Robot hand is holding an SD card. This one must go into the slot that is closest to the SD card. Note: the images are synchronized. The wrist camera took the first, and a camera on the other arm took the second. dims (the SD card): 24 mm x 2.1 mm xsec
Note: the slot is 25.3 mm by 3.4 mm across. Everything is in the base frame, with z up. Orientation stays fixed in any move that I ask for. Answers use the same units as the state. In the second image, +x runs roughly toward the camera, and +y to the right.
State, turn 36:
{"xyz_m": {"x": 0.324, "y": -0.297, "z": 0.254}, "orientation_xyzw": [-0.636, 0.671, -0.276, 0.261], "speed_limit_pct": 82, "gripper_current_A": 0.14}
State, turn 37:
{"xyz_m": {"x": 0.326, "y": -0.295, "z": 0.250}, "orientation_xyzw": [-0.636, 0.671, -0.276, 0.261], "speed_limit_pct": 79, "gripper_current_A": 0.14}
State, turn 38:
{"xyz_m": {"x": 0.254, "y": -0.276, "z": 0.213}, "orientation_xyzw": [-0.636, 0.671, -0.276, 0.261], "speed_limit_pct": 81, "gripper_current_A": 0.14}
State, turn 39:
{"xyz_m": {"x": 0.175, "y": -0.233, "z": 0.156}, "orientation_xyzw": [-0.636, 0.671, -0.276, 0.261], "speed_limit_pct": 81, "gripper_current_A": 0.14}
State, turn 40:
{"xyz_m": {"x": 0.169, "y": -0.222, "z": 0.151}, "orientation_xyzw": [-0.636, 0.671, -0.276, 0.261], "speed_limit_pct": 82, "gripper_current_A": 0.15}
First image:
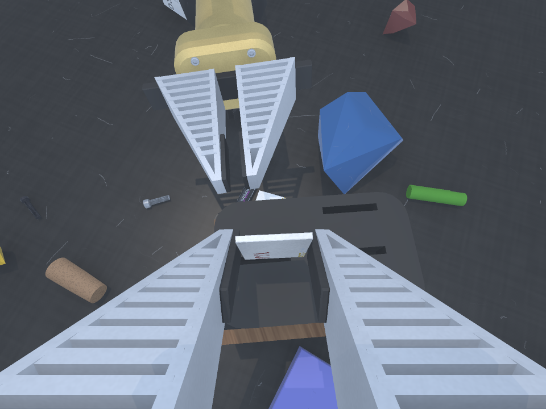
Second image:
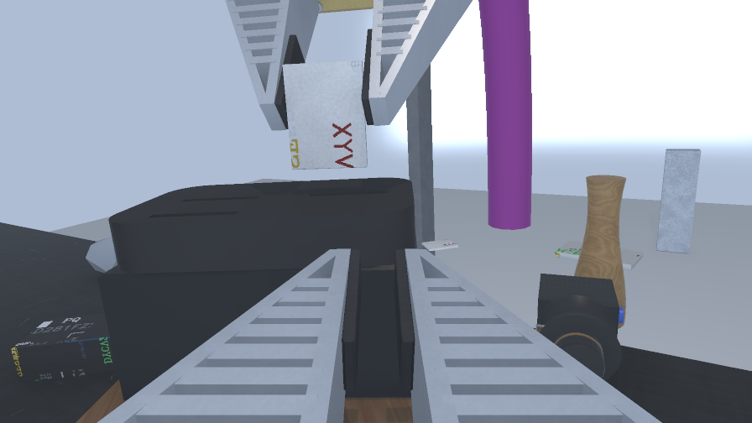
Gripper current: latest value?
0.15 A
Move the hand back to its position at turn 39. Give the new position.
{"x": 0.175, "y": -0.233, "z": 0.156}
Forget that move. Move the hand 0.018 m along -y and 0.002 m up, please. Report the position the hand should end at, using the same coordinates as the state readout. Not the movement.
{"x": 0.169, "y": -0.240, "z": 0.153}
